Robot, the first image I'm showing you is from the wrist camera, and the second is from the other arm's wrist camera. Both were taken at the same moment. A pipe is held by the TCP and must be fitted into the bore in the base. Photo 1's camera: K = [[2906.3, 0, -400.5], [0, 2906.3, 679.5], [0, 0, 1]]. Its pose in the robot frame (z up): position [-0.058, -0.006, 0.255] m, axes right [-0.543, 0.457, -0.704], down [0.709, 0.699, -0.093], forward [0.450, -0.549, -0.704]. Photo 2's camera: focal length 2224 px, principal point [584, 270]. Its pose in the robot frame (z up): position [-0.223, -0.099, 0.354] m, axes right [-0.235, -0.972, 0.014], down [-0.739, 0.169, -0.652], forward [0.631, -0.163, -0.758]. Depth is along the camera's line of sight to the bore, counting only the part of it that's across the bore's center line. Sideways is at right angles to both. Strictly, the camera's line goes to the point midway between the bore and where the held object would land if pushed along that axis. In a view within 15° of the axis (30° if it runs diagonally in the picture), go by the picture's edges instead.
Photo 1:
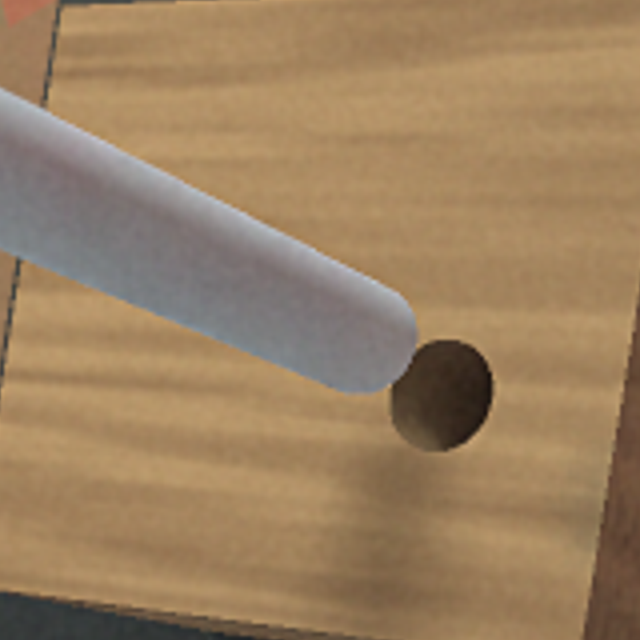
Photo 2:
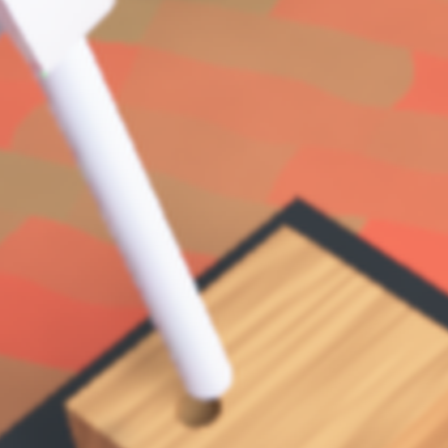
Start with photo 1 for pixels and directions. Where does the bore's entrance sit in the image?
[440, 395]
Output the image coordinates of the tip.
[362, 339]
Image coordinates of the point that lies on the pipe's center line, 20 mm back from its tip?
[231, 278]
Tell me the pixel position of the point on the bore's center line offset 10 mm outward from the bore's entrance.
[357, 368]
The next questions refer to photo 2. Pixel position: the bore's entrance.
[198, 409]
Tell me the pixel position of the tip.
[207, 378]
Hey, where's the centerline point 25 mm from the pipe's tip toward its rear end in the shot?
[165, 286]
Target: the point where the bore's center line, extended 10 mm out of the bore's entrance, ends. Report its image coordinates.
[190, 367]
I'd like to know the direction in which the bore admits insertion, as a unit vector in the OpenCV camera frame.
[-0.01, 0.65, 0.76]
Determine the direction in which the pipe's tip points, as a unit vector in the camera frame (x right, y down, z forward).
[0.09, 0.54, 0.84]
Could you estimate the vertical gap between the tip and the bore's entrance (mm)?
8.0 mm
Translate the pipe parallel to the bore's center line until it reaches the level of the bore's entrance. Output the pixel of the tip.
[214, 411]
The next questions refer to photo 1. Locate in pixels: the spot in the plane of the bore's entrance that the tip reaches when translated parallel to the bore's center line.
[429, 361]
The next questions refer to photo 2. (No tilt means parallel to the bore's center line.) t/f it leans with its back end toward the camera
true
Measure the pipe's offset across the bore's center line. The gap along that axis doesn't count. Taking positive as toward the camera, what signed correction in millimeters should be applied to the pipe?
-1.0 mm
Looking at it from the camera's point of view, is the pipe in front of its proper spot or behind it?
front
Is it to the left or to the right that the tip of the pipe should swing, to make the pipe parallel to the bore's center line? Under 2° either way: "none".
left
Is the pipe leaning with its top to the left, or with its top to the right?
Top to the left
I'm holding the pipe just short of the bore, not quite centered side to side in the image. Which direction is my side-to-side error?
Rightward.
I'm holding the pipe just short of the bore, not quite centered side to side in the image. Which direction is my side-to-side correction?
Leftward.
